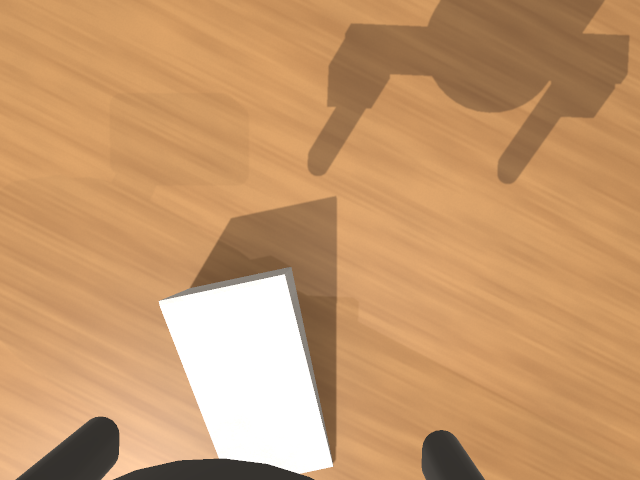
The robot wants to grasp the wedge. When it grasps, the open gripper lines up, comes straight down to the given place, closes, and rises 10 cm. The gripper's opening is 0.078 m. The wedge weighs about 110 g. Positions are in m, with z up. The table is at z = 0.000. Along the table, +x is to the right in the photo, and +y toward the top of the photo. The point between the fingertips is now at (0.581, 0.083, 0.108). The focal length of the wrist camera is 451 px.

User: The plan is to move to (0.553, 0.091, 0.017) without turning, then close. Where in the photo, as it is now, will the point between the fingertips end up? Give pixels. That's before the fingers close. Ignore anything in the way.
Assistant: (232, 339)

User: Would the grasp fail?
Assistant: No

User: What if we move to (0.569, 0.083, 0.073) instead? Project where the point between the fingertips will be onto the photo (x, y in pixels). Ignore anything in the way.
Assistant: (248, 398)

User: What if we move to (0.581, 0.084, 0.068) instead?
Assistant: (283, 390)

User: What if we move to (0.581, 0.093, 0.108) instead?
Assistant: (271, 412)

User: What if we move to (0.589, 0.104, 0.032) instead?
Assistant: (310, 316)

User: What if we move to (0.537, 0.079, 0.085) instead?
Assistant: (139, 426)

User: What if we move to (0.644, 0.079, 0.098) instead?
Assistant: (497, 446)
